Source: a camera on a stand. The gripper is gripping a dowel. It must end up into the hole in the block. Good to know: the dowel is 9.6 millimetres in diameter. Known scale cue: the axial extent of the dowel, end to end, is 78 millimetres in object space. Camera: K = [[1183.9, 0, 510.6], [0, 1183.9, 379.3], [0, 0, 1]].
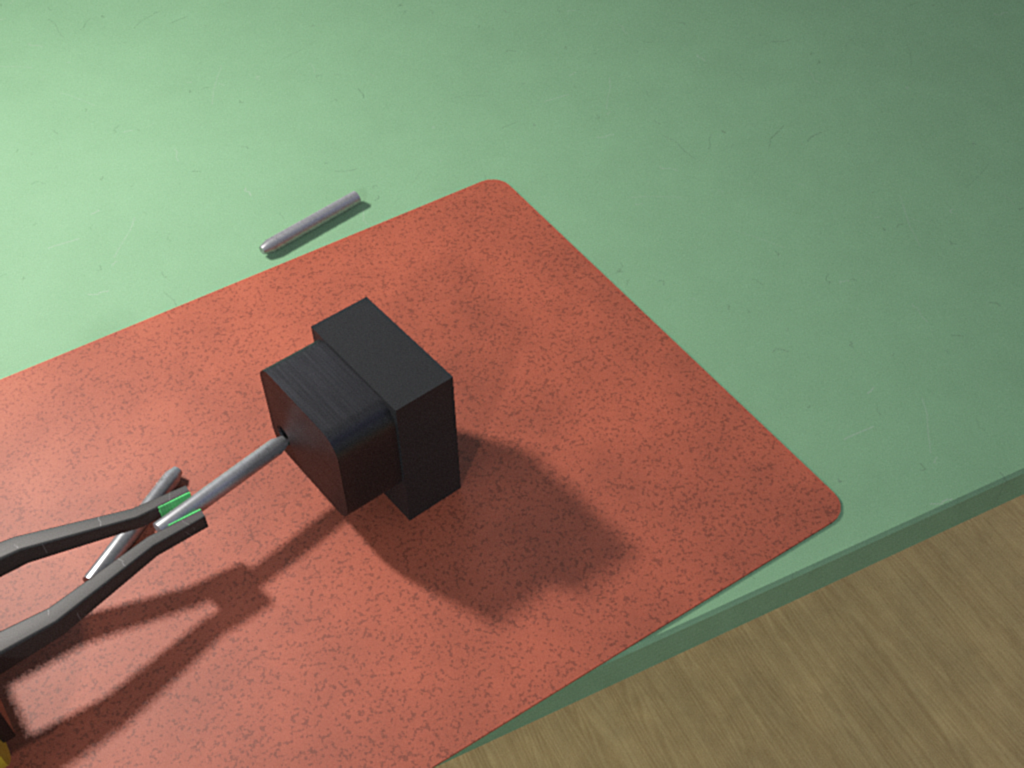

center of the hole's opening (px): (283, 435)
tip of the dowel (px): (284, 440)
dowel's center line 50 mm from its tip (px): (206, 497)
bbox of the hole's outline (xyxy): [278, 426, 289, 443]
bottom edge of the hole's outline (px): (288, 443)
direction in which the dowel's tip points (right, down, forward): [0.69, -0.54, 0.48]
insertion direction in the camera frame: [0.77, -0.47, 0.42]
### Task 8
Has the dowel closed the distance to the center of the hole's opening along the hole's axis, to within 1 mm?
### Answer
yes
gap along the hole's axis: 1 mm
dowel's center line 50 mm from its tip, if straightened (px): (199, 489)
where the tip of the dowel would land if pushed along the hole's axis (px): (285, 440)
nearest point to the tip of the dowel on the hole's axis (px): (282, 435)
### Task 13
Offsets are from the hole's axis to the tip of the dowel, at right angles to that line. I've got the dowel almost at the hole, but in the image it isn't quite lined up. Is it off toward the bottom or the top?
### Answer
bottom
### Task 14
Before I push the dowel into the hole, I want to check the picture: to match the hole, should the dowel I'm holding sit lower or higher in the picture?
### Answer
higher
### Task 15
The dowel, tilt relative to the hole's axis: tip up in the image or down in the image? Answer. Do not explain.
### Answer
up
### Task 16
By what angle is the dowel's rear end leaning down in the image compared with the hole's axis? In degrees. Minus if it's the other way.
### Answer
5.6
